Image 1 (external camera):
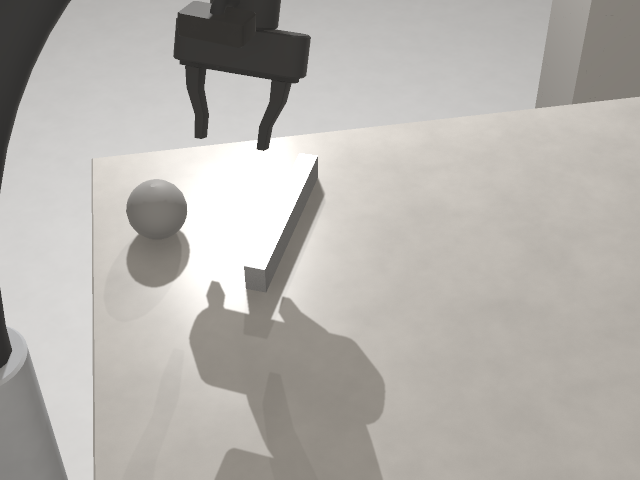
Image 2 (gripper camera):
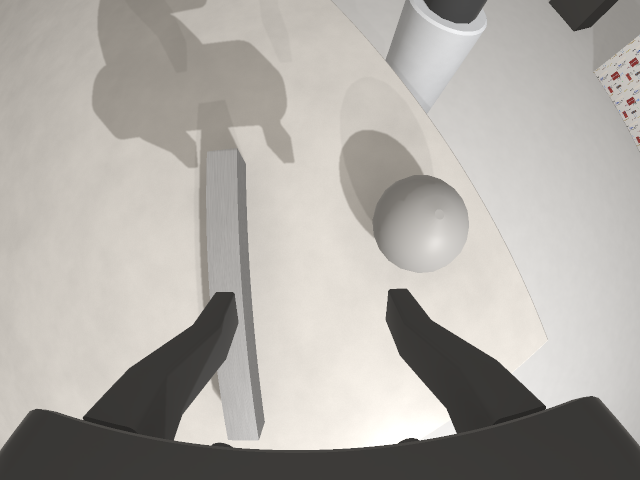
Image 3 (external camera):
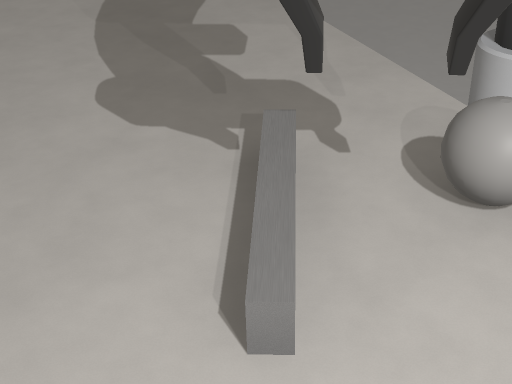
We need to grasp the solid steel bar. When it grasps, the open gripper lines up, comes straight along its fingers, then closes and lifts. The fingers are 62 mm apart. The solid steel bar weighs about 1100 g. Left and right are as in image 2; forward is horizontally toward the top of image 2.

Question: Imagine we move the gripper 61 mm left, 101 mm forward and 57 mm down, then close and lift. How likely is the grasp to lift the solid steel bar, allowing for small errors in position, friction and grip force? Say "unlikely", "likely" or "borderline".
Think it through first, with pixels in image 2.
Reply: Open fingertips: (175, 143) and (265, 136)
Their height above the table: 48 mm
Way in: clear.
Between the pads: nothing. They close 14 mm short of it.
Answer: unlikely

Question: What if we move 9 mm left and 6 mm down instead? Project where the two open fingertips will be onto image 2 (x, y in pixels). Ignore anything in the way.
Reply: (220, 306) and (362, 305)

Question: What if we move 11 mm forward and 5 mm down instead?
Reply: (239, 281) and (384, 278)

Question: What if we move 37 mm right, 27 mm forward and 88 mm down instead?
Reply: (320, 257) and (407, 255)

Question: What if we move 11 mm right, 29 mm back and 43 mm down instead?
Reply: (274, 353) and (387, 349)
